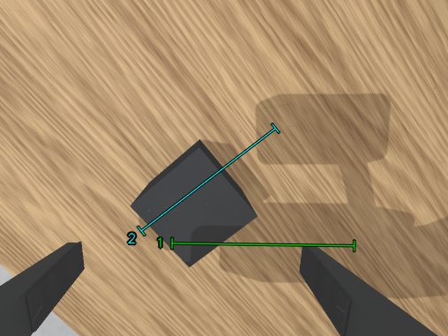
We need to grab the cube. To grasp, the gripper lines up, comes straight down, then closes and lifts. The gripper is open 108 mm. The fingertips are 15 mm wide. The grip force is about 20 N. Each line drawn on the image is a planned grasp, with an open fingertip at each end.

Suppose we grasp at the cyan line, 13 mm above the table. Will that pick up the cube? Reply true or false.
true
